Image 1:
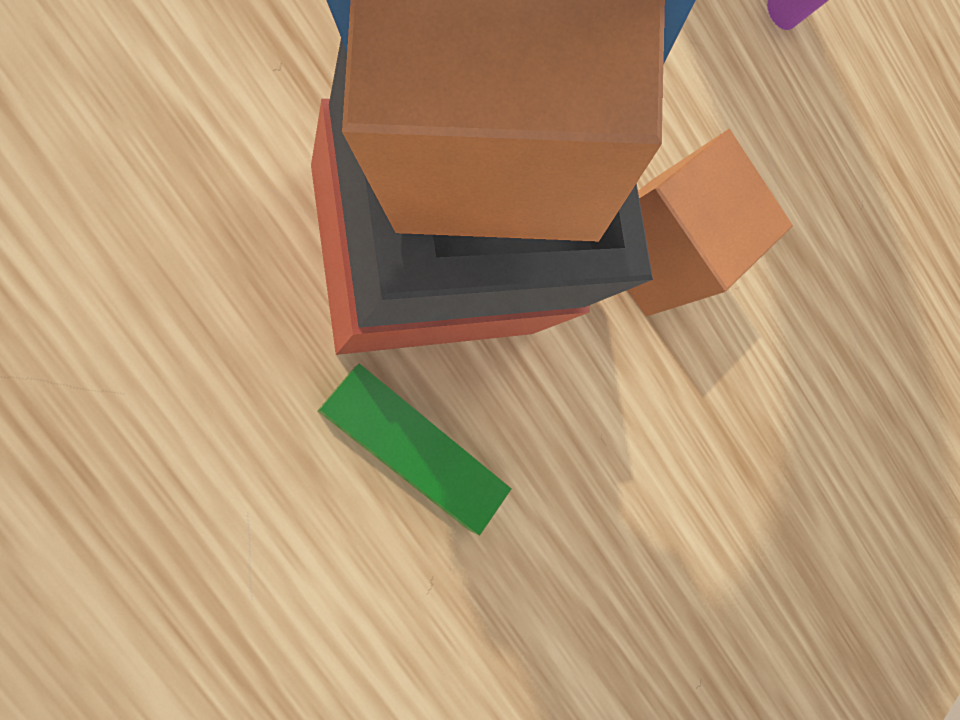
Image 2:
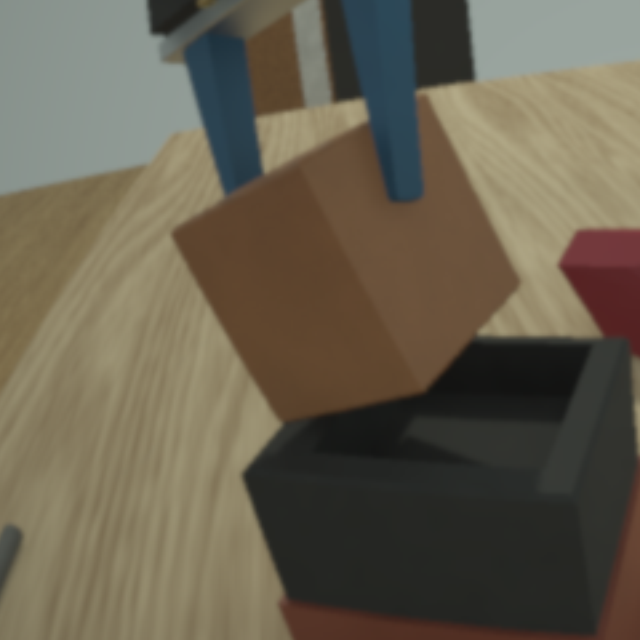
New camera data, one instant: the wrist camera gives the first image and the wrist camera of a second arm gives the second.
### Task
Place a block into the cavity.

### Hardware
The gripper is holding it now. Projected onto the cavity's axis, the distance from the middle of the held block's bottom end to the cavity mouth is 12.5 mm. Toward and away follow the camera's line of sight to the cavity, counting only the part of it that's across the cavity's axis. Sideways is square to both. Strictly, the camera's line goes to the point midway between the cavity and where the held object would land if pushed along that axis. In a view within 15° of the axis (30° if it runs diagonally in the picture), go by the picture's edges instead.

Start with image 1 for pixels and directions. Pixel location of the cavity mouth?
(520, 151)
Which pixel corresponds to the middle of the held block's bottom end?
(501, 140)
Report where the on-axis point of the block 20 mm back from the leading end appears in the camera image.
(503, 95)
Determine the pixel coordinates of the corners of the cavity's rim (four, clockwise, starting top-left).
(405, 43), (593, 59), (625, 248), (436, 257)
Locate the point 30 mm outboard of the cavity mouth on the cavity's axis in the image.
(577, 88)
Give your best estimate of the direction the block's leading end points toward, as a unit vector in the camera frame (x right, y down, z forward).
[0.01, 0.08, 1.00]
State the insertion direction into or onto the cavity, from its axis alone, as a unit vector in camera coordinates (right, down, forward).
[-0.35, 0.11, 0.93]
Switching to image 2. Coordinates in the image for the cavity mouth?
(460, 395)
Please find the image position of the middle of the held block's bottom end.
(402, 355)
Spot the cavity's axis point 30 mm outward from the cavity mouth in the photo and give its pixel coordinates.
(440, 280)
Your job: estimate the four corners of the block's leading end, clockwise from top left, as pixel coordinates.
(286, 423), (386, 328), (518, 288), (423, 392)
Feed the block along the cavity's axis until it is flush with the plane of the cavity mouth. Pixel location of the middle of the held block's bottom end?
(411, 401)
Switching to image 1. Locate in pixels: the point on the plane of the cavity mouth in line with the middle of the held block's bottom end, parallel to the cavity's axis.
(483, 163)
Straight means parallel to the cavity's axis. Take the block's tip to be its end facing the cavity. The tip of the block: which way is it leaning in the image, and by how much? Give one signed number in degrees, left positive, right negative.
-15°
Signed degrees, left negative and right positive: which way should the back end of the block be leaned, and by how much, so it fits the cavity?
+15°
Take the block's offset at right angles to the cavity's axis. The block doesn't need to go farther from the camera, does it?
Yes, it does.
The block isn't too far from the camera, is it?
No, it isn't.
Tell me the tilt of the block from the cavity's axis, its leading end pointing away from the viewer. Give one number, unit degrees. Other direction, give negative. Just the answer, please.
15
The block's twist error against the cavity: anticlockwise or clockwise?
The twist error is clockwise.
